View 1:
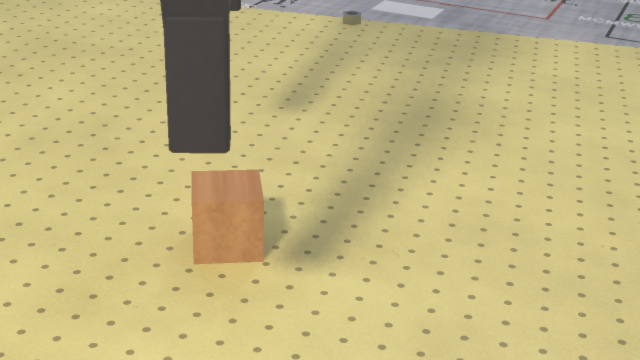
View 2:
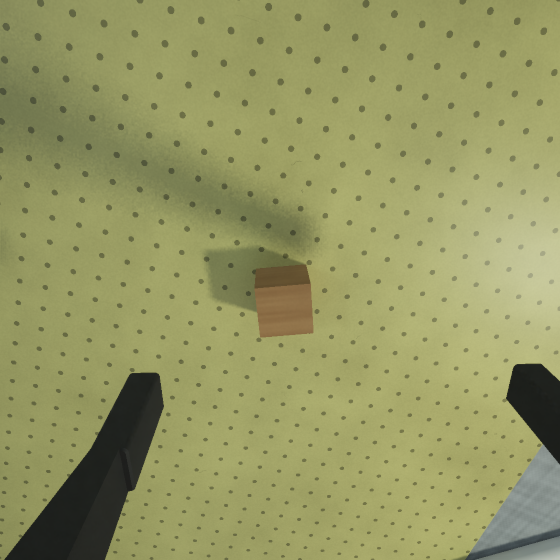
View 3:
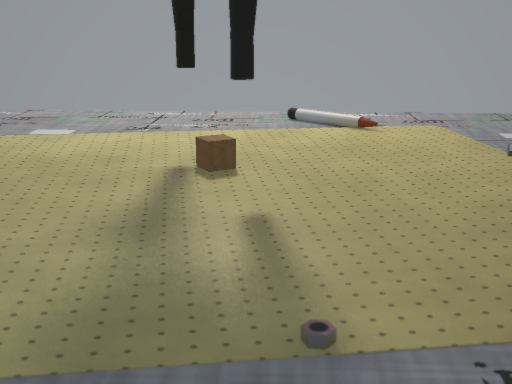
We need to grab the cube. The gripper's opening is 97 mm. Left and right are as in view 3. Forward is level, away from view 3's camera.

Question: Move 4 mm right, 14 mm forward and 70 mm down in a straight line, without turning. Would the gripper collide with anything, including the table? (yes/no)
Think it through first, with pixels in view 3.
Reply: Path of the gripper's tip: (211, 72) to (219, 169)
Height above the table: 62 mm to -8 mm
After 64 mm, a finger hits the table at (199, 145).
Answer: yes
